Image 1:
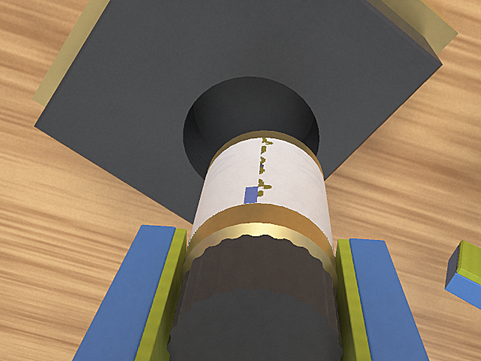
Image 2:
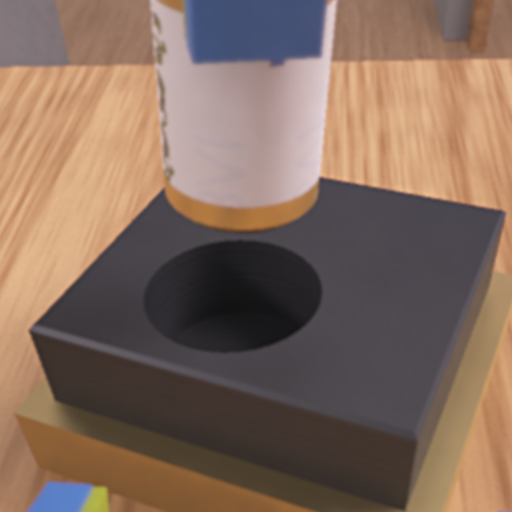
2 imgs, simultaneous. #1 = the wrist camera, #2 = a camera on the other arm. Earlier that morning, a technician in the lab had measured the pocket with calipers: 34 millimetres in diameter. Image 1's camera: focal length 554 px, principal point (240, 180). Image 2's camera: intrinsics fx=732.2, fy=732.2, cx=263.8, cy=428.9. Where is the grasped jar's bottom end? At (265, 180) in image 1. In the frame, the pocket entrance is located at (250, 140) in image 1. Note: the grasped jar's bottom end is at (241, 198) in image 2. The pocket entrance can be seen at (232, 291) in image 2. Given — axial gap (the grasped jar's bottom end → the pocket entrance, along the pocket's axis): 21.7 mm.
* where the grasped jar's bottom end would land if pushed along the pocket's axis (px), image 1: (267, 133)
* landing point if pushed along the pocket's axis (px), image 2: (249, 302)

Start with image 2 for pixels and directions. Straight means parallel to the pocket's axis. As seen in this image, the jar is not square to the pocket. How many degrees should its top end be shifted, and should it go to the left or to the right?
4.4 degrees, to the left

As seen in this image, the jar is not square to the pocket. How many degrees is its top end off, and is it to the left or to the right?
4.4 degrees, to the right
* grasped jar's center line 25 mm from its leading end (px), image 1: (260, 247)
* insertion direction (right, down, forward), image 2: [0.04, 0.66, 0.75]

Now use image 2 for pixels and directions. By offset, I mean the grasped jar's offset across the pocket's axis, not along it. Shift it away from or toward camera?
Away

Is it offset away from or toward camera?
Toward
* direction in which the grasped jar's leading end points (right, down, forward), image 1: [0.07, -0.47, 0.88]
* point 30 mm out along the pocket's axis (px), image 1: (243, 211)
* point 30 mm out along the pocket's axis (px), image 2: (218, 140)
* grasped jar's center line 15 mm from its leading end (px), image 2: (242, 107)
